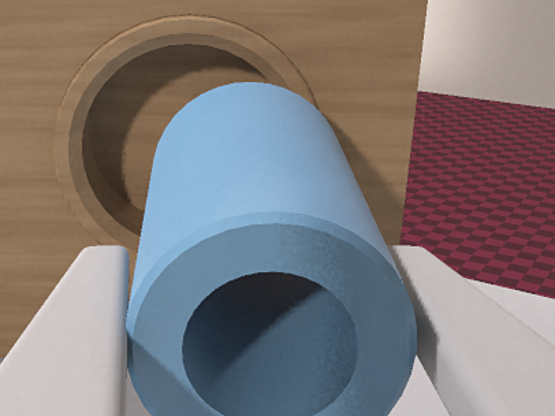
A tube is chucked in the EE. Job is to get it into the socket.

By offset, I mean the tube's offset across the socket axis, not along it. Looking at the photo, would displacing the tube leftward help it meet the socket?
Yes
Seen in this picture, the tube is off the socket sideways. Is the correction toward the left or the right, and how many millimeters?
Toward the left, 8 mm
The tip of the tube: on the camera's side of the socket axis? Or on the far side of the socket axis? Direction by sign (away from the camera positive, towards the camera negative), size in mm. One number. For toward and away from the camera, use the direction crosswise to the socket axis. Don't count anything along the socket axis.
2
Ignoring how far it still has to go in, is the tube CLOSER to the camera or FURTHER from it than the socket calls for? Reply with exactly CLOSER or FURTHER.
FURTHER
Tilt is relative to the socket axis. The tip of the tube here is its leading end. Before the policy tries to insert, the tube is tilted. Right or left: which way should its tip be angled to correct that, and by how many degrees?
Left, 2.1 degrees
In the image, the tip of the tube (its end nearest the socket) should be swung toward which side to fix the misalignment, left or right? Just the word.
left
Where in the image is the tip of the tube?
(246, 175)
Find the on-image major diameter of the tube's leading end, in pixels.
190 px
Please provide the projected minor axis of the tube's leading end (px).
179 px
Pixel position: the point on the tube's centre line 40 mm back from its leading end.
(263, 307)
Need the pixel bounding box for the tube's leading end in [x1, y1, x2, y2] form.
[153, 82, 342, 262]
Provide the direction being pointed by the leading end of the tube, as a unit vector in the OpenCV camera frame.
[0.07, -0.39, 0.92]
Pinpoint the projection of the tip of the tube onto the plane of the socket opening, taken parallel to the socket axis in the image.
(243, 160)
